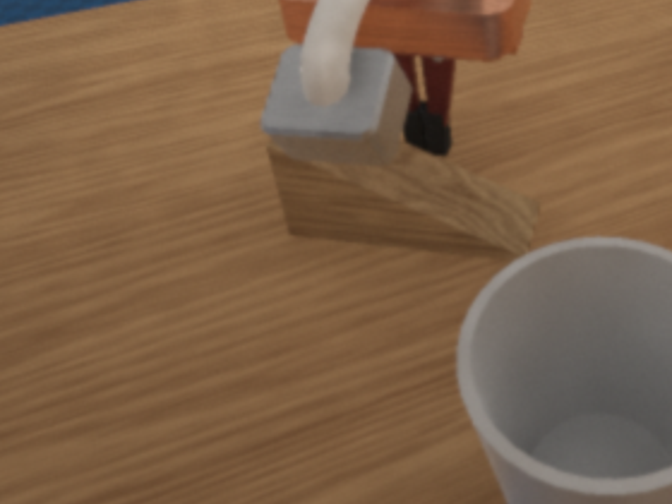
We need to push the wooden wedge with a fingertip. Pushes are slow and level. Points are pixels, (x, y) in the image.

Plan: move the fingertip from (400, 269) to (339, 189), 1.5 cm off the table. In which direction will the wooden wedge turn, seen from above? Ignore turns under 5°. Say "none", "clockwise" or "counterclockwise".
clockwise
